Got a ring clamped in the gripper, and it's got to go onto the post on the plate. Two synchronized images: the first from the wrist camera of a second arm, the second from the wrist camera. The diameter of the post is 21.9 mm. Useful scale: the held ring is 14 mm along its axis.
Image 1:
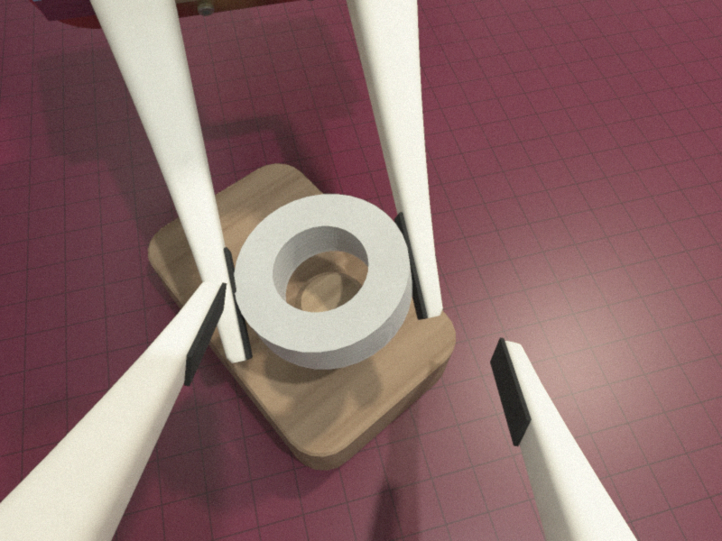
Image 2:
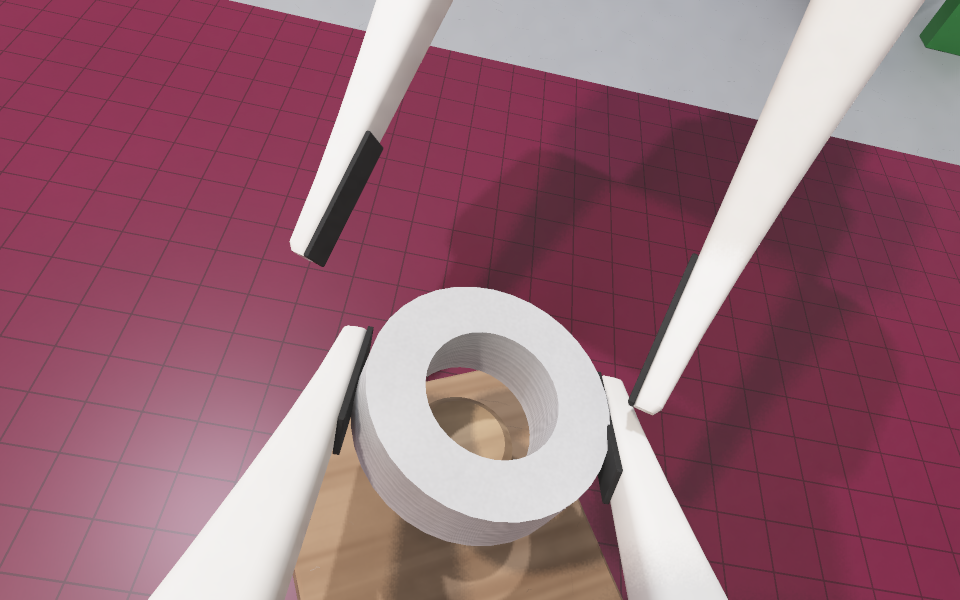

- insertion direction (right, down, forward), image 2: [-0.18, 0.60, 0.78]
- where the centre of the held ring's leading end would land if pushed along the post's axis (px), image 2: (463, 440)
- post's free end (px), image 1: (331, 301)
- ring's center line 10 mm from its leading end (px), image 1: (322, 274)
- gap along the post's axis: 7.0 mm
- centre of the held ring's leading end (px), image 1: (329, 290)
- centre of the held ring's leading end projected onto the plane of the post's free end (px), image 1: (330, 301)
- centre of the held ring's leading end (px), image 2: (469, 424)
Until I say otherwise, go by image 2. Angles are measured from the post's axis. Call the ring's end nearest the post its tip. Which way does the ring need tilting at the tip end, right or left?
Right
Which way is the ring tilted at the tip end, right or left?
Left
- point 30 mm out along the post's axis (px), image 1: (328, 247)
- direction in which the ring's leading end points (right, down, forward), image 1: [0.13, 0.46, 0.88]
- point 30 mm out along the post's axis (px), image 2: (490, 361)
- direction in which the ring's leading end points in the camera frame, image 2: [-0.33, 0.55, 0.76]
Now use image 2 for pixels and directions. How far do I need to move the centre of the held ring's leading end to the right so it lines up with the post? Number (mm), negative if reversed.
-0.4
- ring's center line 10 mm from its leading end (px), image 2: (486, 402)
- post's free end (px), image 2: (461, 439)
